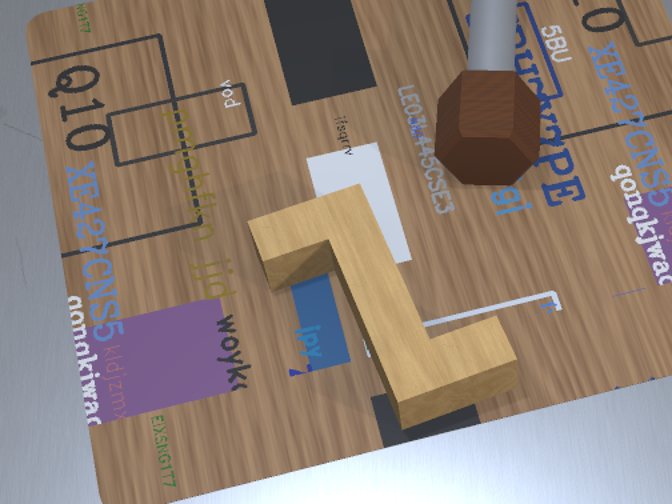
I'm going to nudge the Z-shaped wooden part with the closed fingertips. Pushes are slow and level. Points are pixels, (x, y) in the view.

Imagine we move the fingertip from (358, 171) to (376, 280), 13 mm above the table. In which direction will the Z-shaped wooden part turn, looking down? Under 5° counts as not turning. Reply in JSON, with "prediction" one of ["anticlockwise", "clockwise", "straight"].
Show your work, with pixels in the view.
In the view, it goes mostly down.
The center of mass is at (380, 303).
The push's line passes through the center of mass.
Pushing down, through the center of mass, slides it with almost no turn.
Answer: {"prediction": "straight"}
